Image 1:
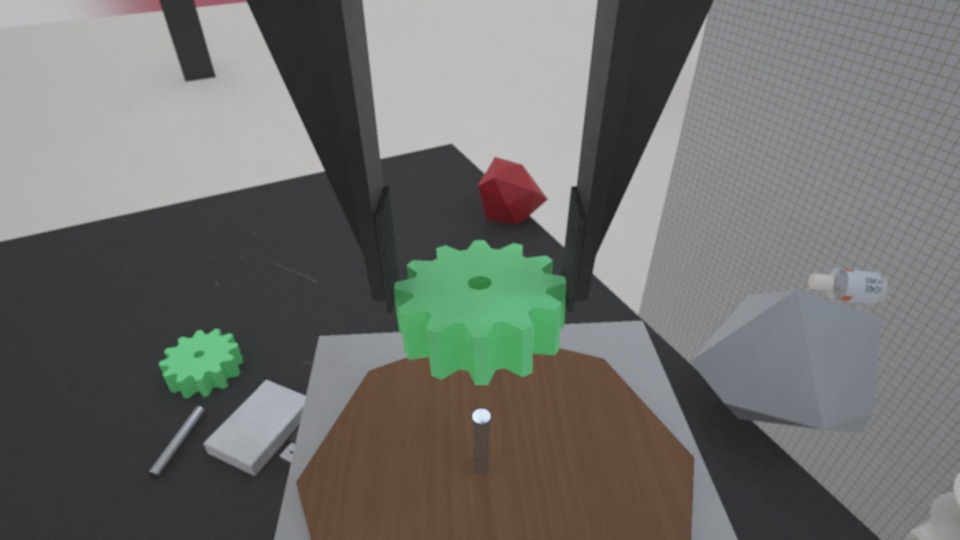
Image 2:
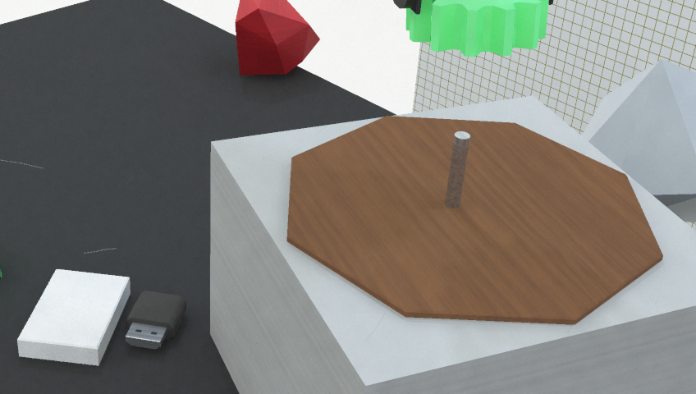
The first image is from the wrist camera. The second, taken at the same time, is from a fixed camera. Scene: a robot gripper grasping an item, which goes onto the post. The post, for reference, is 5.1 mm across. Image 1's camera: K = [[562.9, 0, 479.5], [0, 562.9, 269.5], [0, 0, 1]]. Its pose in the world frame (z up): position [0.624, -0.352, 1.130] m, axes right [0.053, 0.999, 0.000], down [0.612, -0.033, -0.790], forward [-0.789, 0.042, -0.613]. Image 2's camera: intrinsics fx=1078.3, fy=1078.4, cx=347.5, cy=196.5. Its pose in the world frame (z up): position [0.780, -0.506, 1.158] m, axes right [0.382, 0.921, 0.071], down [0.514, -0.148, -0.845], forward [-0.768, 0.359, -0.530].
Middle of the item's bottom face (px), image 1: (481, 327)
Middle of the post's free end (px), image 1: (481, 416)
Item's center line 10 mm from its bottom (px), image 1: (480, 295)
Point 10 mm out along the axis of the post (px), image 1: (481, 393)
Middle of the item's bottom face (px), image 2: (475, 32)
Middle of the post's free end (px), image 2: (462, 135)
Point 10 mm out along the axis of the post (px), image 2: (466, 107)
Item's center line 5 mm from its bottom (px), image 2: (476, 16)
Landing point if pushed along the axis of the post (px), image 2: (460, 133)
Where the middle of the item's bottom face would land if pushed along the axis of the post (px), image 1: (481, 412)
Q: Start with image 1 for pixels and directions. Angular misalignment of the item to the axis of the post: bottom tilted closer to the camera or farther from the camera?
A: Closer
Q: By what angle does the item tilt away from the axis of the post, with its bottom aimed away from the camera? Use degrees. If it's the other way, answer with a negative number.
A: -5.3
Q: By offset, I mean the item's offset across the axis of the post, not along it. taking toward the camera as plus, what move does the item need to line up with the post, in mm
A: +1.3 mm
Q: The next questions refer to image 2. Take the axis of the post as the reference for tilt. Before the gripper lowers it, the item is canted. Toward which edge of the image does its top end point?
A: Left
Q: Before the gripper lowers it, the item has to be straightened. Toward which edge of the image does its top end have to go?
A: Right
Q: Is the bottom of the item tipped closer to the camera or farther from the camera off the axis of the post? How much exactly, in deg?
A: 3.6 degrees closer
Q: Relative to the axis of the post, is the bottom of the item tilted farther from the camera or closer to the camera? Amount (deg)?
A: 3.6 degrees closer
